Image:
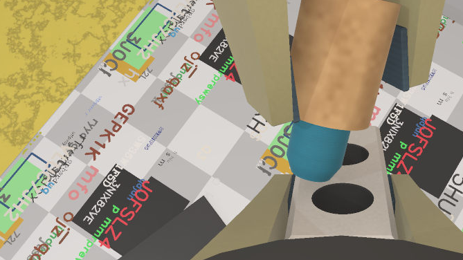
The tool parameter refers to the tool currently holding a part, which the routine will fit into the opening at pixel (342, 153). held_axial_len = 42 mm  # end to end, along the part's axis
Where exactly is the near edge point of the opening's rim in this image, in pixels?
(343, 164)
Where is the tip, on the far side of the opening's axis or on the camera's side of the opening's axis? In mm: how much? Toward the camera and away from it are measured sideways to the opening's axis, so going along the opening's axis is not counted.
17.7 mm to the camera's side
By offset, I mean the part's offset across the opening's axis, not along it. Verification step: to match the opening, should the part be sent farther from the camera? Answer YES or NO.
YES
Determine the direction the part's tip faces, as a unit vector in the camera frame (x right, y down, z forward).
[-0.23, 0.93, 0.30]
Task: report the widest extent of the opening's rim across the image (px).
50
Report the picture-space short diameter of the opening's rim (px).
21
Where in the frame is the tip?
(310, 173)
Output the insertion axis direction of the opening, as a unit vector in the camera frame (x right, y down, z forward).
[0.00, 0.91, 0.42]
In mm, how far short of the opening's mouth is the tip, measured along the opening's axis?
3.4 mm
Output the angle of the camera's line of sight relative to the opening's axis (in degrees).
65
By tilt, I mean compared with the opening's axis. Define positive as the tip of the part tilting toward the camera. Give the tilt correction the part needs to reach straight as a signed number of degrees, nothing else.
-7
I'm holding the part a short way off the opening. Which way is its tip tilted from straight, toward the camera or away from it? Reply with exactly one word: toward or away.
toward
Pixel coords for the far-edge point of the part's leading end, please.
(310, 166)
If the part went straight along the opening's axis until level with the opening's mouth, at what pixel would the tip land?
(311, 186)
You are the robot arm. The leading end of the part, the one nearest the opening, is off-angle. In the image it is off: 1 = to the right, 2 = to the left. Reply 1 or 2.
2
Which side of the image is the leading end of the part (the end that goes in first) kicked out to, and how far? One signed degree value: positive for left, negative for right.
14°
